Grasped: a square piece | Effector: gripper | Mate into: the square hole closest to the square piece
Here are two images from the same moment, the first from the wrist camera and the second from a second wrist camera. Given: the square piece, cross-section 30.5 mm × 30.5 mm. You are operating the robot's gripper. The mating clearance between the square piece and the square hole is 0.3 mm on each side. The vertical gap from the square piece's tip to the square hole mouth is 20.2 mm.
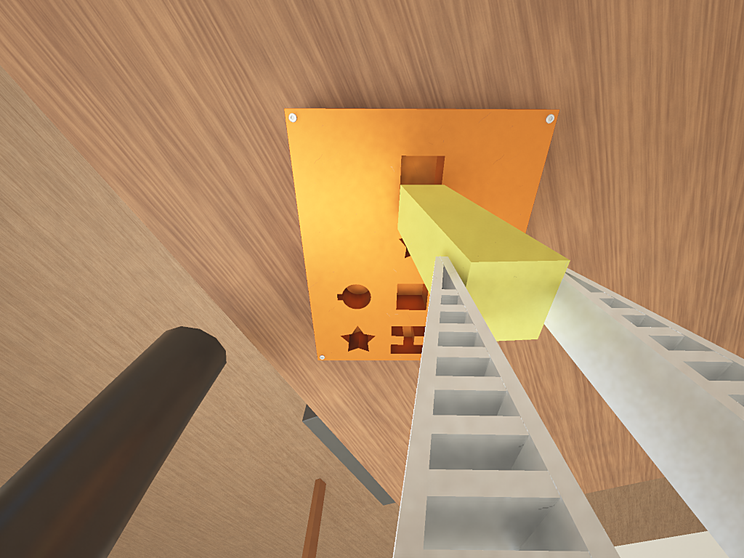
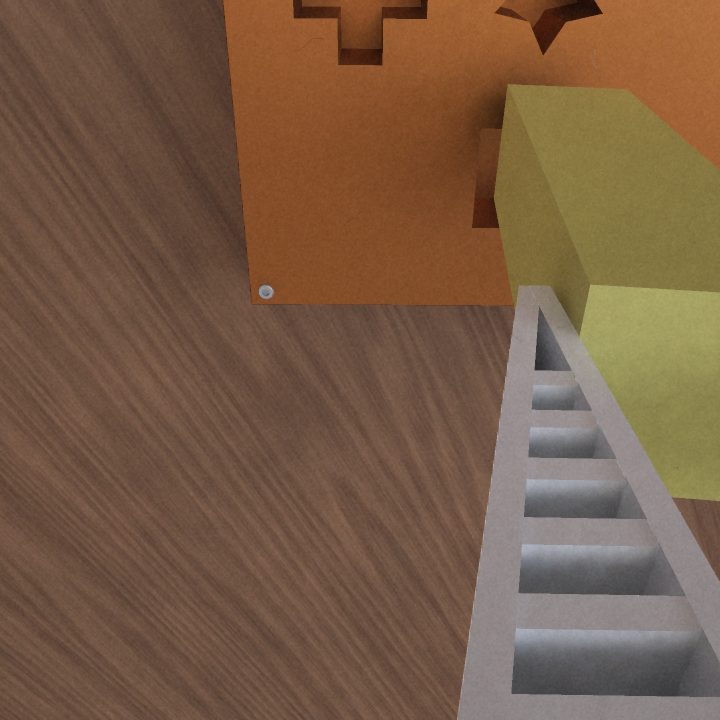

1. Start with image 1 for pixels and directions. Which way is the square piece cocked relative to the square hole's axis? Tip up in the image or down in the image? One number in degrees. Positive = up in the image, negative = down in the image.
1

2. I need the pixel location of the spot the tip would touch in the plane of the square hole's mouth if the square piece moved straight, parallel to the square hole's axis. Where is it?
(416, 201)

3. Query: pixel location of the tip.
(420, 207)

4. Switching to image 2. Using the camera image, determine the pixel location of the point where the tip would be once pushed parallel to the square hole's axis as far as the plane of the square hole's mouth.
(541, 126)

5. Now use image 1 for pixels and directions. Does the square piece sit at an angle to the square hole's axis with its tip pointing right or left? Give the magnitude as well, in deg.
left, 5°

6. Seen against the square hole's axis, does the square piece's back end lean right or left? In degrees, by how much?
right, 5°

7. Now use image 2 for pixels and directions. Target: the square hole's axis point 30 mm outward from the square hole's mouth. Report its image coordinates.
(547, 216)

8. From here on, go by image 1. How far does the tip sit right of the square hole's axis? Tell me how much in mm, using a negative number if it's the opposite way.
-2

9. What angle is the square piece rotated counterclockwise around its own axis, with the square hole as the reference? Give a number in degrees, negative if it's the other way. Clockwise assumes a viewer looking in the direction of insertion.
-1

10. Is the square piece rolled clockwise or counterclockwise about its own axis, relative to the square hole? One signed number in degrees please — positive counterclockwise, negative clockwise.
-1

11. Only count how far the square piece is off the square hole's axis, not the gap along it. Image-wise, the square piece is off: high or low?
Low

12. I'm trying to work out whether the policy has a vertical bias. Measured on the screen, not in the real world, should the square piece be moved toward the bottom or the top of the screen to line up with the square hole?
Top

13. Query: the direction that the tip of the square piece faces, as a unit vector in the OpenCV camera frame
[-0.09, -0.50, 0.86]

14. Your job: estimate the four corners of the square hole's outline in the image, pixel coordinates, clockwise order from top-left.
(401, 155), (445, 155), (439, 200), (399, 200)

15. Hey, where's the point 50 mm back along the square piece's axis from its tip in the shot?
(441, 230)

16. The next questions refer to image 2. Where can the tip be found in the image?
(557, 145)

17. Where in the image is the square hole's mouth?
(526, 180)

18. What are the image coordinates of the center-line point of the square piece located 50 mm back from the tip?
(589, 208)

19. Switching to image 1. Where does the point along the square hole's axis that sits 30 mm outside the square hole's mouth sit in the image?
(428, 185)

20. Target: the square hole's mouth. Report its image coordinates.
(421, 178)

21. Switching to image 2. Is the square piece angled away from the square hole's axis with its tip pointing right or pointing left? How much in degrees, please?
right, 5°

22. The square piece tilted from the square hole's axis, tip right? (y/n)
yes
